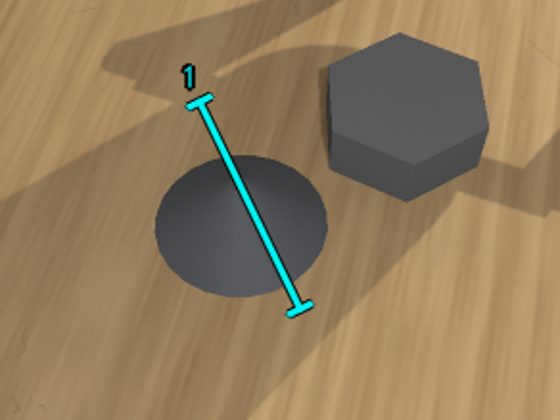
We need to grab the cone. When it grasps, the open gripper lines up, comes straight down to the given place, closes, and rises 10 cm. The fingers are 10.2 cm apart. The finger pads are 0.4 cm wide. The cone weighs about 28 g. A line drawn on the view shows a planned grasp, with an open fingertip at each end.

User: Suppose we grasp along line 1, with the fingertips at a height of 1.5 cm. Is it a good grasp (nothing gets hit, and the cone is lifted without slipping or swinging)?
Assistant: No
